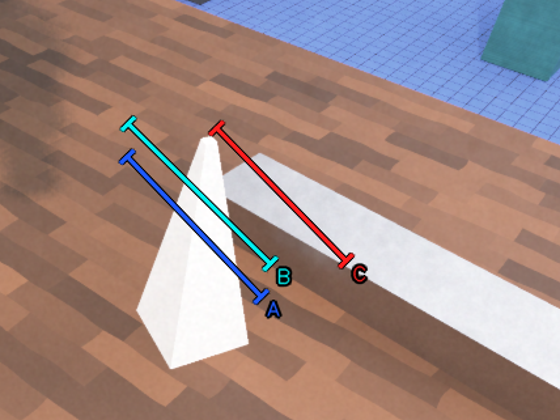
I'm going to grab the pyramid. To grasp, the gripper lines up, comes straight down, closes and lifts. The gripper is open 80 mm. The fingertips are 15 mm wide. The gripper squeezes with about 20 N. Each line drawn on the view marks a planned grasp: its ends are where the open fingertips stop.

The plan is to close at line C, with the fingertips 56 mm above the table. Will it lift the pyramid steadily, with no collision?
No.
